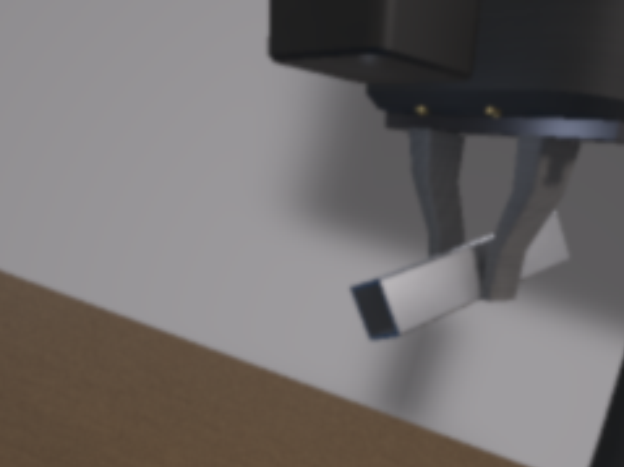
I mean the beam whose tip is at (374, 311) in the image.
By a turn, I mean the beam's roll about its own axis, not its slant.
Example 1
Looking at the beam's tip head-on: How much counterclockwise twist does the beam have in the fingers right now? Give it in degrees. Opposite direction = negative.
21
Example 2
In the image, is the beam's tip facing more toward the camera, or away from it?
Toward
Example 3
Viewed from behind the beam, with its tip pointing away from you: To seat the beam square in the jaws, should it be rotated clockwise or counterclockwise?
Counterclockwise
